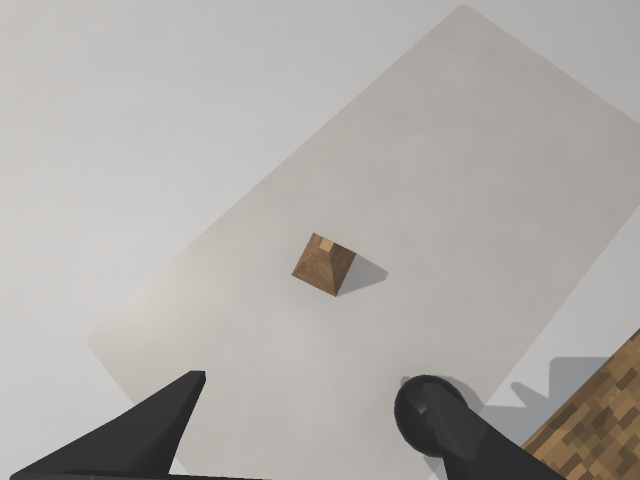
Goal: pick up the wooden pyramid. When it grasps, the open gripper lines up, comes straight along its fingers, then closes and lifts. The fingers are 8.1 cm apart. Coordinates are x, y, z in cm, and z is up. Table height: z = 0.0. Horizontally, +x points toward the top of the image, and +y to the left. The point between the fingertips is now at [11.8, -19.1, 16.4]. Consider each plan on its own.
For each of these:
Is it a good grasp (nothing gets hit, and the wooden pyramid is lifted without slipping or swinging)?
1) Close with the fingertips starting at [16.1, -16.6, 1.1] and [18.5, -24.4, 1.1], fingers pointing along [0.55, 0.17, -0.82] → No
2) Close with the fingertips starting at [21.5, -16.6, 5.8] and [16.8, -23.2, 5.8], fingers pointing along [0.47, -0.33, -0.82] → Yes
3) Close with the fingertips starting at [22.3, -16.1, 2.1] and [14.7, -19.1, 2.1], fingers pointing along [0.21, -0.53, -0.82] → No
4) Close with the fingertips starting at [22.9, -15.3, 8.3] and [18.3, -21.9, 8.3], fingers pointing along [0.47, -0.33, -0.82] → No
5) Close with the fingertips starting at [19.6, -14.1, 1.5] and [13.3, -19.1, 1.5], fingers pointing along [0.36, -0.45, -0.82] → No
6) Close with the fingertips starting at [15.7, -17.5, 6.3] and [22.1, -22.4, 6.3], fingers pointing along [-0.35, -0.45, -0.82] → Yes
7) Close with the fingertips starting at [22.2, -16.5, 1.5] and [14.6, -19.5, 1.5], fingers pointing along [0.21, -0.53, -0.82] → No
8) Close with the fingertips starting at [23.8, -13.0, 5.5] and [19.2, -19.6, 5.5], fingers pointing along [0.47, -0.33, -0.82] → No
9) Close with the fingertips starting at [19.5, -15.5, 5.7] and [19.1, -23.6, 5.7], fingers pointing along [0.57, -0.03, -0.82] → Yes
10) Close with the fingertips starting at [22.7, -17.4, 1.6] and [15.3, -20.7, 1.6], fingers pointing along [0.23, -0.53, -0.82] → No
